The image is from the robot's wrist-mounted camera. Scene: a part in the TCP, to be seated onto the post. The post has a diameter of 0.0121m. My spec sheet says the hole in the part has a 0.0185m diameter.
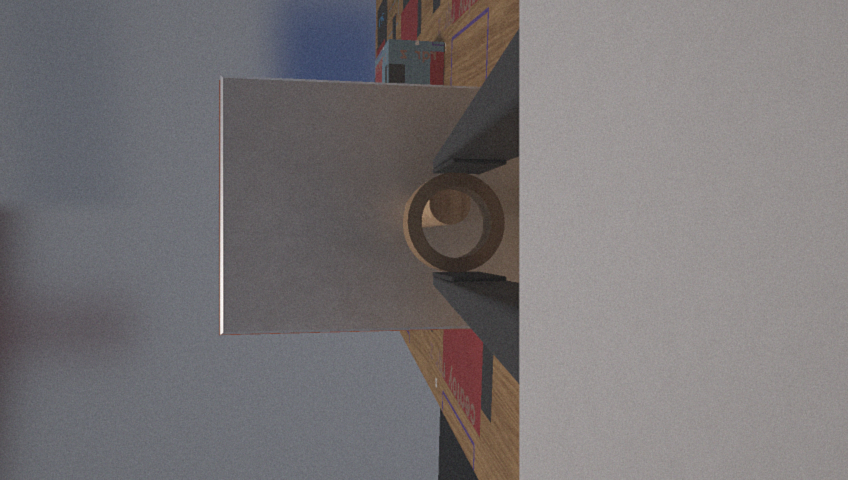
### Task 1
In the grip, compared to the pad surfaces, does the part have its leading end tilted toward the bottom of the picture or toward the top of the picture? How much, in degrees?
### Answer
2° down
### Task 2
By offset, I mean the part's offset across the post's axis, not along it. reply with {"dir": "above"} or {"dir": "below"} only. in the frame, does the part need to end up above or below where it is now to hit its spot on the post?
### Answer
{"dir": "above"}
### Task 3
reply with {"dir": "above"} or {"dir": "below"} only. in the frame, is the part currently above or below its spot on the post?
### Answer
{"dir": "below"}
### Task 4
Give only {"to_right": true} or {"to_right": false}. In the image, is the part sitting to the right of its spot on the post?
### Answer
{"to_right": false}
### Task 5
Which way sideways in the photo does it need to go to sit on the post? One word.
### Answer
right
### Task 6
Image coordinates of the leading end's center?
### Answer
[450, 223]
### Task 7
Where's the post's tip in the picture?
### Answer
[450, 203]
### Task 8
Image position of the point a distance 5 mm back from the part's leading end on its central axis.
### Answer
[454, 222]
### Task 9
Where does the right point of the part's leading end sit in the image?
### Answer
[495, 224]
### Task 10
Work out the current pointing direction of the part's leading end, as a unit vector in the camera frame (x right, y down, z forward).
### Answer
[-0.20, 0.03, 0.98]
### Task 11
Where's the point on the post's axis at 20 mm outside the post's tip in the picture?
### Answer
[467, 198]
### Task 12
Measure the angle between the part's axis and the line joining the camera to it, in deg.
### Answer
14
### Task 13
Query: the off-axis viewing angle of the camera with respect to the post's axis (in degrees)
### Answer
13
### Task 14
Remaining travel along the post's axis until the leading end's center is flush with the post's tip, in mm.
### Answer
Can't tell exactly from nearly end-on: about 0 to 17 mm. A look from the side would help.
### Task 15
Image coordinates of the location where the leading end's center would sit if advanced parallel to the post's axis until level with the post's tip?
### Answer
[442, 224]
